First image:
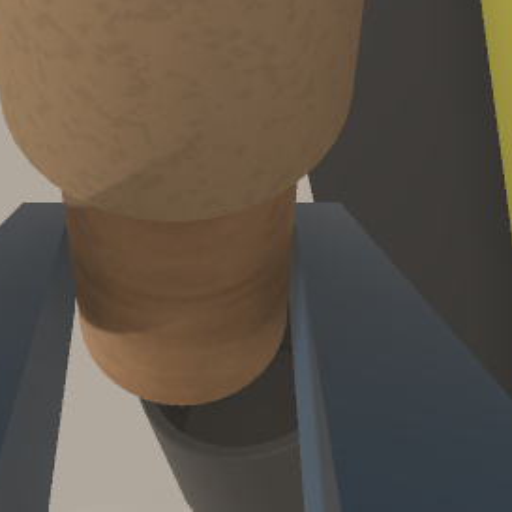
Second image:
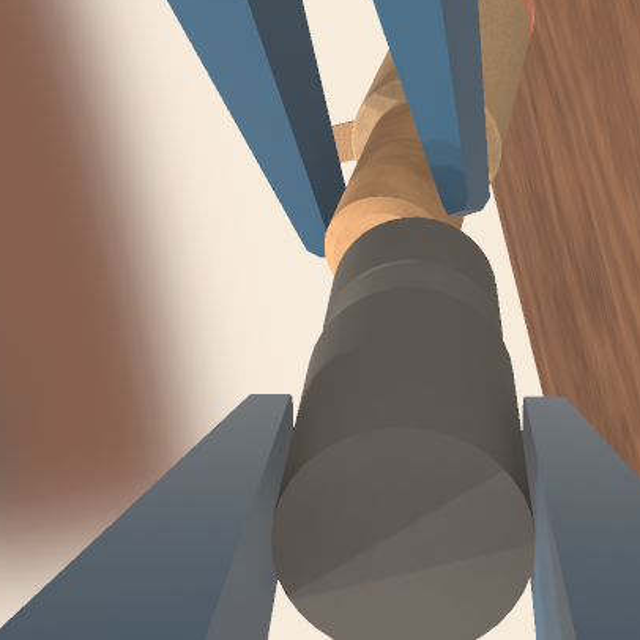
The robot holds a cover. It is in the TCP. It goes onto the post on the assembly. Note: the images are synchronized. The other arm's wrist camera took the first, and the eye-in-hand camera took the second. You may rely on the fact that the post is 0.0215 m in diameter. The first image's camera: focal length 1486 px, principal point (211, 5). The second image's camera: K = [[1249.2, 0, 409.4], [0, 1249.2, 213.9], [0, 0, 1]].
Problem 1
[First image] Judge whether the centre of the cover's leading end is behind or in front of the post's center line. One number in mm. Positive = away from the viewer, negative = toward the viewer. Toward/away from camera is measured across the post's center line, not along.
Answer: 1.7
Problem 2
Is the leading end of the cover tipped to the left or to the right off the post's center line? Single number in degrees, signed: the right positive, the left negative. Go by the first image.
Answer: -13
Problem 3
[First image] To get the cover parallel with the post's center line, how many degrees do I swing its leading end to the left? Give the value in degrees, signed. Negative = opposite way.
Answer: -13
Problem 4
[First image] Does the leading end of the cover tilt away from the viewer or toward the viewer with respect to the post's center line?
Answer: away
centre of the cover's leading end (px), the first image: (246, 355)
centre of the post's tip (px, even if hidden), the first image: (183, 317)
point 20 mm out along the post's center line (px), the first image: (186, 402)
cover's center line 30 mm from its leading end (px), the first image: (295, 491)
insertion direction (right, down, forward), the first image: [0.00, -0.65, -0.76]
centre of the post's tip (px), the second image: (385, 259)
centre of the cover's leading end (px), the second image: (414, 294)
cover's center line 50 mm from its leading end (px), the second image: (407, 452)
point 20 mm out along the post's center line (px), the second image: (360, 328)
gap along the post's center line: 11.7 mm
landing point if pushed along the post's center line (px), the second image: (426, 255)
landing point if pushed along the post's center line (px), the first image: (248, 303)
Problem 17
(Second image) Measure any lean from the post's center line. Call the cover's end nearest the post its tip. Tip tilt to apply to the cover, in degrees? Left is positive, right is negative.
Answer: -5°
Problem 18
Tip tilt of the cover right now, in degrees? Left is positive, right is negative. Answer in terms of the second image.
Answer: +5°
